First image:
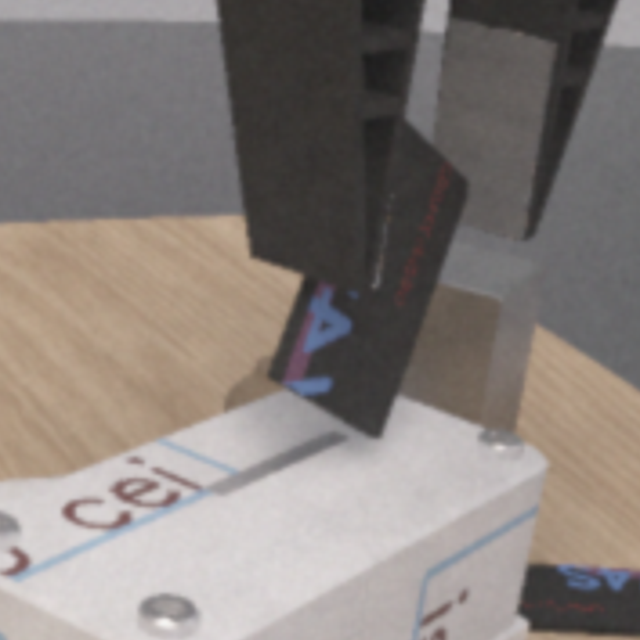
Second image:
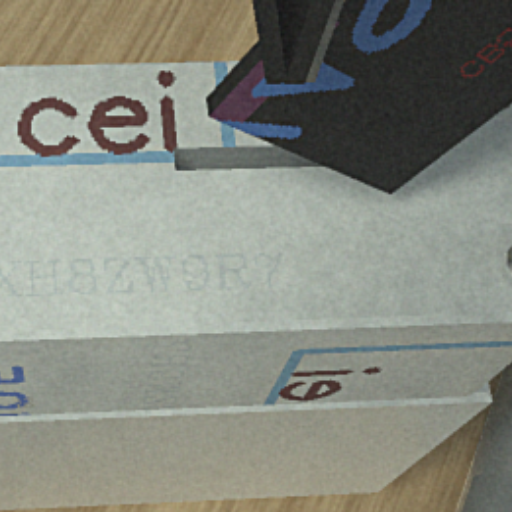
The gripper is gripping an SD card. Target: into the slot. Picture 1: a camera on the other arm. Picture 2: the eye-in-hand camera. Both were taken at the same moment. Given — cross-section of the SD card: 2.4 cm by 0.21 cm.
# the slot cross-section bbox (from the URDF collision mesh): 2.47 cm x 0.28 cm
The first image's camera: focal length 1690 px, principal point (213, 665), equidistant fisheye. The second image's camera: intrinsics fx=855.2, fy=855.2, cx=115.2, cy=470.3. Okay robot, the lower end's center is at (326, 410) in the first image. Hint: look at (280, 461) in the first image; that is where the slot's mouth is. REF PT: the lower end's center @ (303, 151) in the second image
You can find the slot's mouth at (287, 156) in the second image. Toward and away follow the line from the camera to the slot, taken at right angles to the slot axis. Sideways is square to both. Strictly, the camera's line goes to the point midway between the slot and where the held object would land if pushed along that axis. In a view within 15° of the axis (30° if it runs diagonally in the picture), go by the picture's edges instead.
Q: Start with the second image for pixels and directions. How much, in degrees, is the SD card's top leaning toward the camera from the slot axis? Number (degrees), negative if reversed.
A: -18
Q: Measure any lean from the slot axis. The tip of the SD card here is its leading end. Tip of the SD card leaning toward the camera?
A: Yes
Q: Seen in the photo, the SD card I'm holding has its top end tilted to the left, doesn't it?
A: No
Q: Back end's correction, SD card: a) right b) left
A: b
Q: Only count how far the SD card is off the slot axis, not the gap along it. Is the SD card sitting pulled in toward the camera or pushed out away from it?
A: Pulled in toward the camera, 6 mm.
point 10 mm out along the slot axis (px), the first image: (291, 379)
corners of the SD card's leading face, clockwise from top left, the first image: (265, 377), (282, 382), (380, 440), (365, 436)
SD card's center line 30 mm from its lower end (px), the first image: (417, 157)
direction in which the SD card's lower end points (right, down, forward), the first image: [-0.34, 0.94, 0.05]
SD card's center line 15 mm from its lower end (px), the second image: (428, 38)
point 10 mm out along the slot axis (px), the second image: (310, 91)
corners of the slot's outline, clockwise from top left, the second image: (173, 148), (397, 142), (401, 164), (175, 170)
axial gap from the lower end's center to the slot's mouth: 8 mm
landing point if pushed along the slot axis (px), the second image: (284, 201)
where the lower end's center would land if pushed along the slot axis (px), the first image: (316, 481)
